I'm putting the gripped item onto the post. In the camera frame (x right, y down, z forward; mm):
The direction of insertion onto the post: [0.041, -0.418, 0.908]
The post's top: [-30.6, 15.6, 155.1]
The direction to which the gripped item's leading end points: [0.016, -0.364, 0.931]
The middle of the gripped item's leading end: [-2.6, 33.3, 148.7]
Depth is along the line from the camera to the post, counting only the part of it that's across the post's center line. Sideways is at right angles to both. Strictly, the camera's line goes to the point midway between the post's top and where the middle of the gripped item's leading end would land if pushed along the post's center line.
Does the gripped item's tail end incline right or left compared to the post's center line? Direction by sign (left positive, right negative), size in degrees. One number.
-0.6
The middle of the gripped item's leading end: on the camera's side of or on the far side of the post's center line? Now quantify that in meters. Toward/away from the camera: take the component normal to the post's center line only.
0.0059 m to the far side
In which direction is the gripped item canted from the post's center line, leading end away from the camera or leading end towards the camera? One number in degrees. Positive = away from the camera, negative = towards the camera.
+3.6
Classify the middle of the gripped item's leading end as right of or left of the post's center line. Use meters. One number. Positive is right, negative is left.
+0.0309
